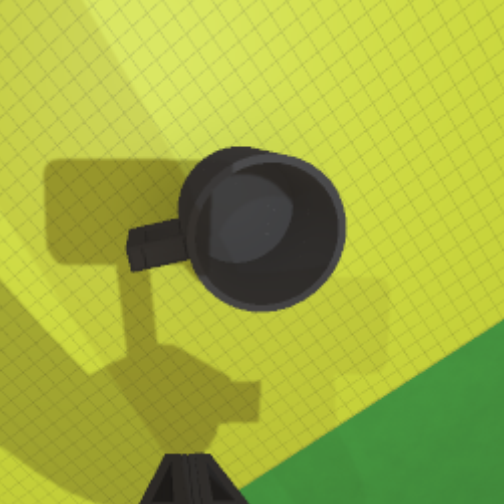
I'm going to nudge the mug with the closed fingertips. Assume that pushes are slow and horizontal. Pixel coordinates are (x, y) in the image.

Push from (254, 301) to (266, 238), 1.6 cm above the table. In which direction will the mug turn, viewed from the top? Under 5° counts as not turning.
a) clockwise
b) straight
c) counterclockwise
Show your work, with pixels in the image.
In the image, it goes mostly up.
The center of mass is at (235, 221). Projected to the push's height, it's at (230, 215).
The push's line passes right of the center of mass.
Pushing up, right of the center of mass, turns it counterclockwise.
Answer: c
